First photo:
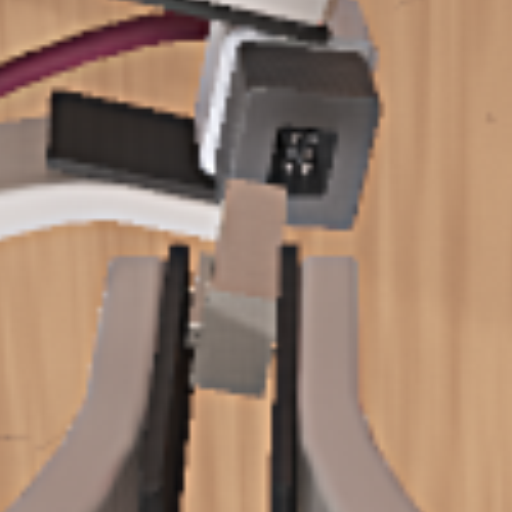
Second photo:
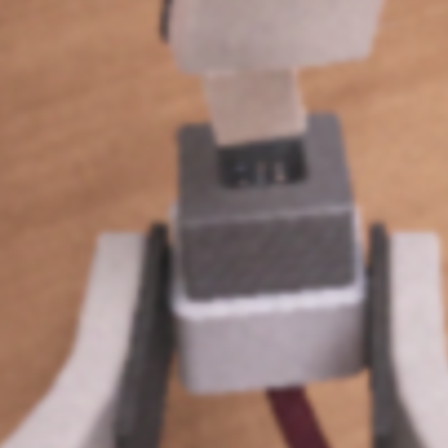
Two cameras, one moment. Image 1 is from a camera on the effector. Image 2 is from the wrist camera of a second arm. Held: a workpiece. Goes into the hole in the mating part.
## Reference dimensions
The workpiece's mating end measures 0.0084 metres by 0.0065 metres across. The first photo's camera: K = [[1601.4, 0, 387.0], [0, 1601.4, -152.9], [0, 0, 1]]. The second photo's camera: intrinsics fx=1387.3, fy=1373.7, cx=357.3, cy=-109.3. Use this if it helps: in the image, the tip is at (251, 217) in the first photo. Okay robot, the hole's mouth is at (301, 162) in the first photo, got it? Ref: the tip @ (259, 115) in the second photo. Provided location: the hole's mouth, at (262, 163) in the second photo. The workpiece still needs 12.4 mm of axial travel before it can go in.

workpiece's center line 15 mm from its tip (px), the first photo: (243, 286)
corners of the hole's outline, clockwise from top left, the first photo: (278, 125), (340, 131), (324, 198), (264, 194)
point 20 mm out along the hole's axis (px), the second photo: (255, 8)
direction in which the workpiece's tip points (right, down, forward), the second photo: [0.10, 0.75, 0.66]
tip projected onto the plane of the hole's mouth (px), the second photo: (264, 210)
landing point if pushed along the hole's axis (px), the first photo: (240, 154)
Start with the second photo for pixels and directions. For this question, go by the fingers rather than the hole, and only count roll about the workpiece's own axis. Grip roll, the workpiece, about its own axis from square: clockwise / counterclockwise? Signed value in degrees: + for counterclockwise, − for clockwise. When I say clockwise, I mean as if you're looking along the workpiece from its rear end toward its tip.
-11
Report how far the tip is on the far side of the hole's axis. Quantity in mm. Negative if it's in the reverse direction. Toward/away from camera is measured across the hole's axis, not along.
-7.3
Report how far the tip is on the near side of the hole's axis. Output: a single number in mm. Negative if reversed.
+7.3
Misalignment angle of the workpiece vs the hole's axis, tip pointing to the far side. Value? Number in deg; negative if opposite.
+11
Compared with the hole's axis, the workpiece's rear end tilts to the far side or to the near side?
near side
